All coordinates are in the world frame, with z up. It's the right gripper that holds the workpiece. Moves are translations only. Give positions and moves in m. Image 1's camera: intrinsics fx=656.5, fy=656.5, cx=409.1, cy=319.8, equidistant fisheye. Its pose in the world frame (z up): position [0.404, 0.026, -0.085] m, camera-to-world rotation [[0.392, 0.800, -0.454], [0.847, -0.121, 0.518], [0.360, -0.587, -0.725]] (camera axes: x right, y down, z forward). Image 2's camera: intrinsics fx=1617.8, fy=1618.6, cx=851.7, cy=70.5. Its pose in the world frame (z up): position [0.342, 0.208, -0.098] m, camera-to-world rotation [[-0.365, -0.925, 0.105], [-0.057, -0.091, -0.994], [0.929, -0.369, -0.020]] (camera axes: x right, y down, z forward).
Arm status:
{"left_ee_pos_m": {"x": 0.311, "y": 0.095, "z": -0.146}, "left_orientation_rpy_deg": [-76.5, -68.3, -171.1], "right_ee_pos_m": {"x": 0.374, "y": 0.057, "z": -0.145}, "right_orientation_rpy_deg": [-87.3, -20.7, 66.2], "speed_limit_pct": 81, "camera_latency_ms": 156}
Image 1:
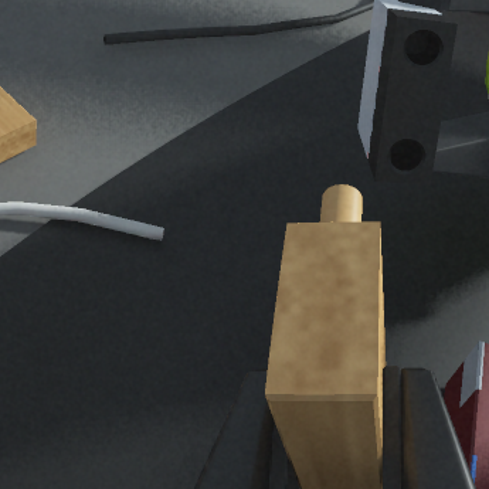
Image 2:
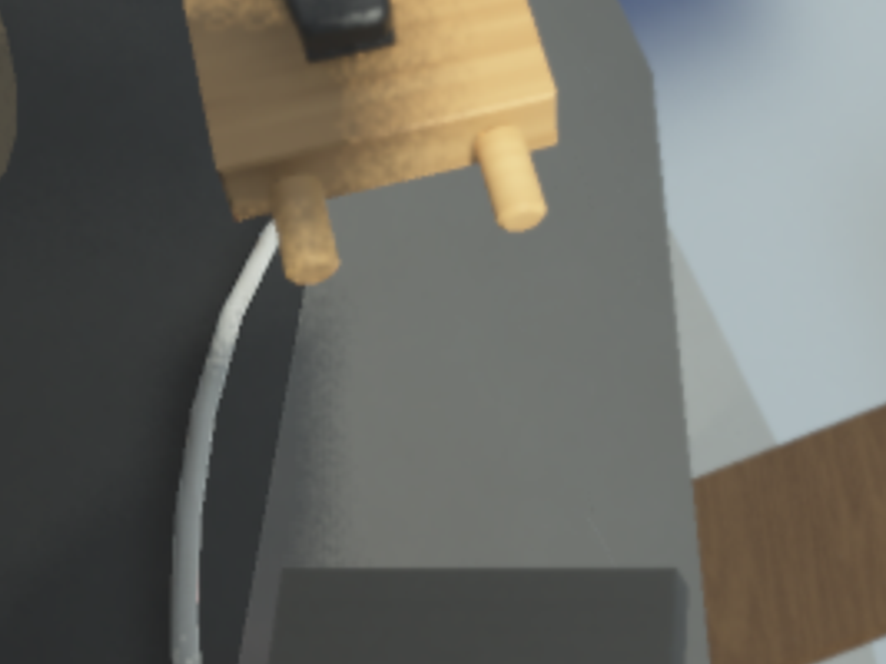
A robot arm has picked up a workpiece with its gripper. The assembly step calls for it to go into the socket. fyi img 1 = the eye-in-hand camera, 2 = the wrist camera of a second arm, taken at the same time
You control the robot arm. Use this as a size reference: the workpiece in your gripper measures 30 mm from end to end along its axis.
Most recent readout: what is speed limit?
81%

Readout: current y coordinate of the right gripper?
0.057 m
